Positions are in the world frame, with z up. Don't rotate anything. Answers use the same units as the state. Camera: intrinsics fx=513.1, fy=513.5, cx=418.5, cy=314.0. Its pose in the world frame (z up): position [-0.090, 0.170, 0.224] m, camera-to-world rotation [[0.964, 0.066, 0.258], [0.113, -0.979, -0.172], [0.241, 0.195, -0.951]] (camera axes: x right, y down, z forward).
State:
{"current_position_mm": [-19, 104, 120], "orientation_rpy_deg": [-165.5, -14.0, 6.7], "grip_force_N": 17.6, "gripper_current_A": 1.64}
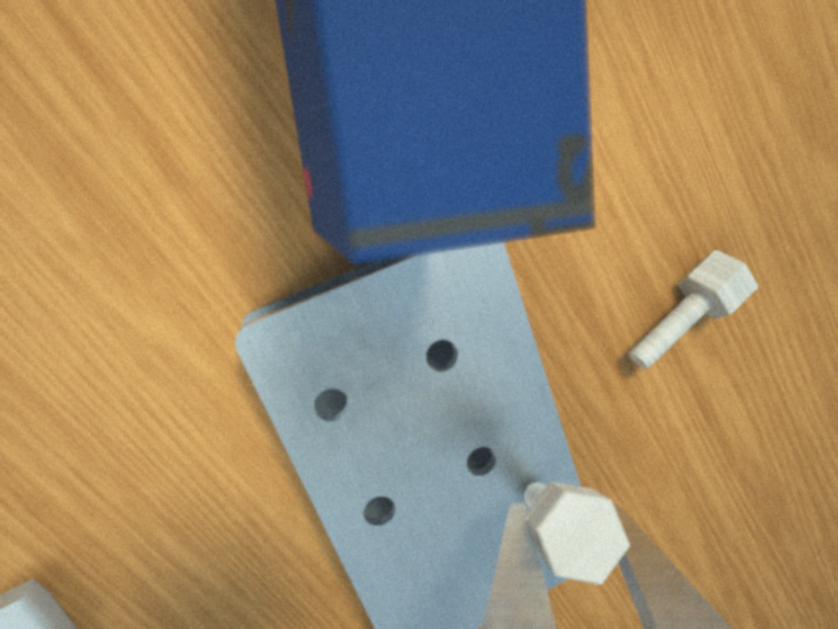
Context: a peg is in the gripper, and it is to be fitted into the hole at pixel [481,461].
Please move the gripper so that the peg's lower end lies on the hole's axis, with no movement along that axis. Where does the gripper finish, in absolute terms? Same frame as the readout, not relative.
[-37, 114, 120]
